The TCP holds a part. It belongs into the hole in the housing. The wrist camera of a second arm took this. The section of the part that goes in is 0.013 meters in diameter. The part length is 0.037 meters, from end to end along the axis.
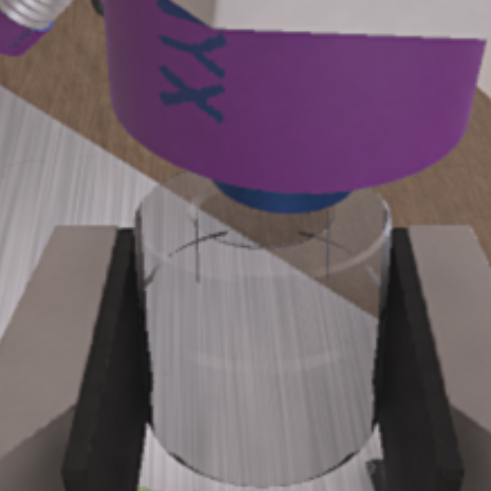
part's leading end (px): (283, 165)
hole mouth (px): (262, 208)
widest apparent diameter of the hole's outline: 135 px
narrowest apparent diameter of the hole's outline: 63 px
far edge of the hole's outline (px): (263, 179)
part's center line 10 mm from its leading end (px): (291, 54)
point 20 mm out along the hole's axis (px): (262, 12)
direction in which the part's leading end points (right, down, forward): [-0.05, 0.86, 0.51]
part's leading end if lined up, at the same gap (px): (262, 110)
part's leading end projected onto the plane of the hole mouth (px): (282, 276)
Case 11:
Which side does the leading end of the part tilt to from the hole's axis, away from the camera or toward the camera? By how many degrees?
11° away
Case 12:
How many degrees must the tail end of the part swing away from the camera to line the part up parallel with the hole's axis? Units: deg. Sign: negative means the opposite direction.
11
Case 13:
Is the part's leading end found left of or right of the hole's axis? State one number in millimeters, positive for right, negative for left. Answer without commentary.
1.8
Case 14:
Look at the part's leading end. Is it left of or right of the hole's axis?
right
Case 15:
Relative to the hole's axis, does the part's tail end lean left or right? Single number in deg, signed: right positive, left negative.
3
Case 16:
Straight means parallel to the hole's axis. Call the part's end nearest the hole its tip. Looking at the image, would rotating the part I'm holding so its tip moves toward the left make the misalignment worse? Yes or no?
Yes
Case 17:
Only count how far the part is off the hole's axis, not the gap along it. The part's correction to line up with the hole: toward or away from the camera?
Away
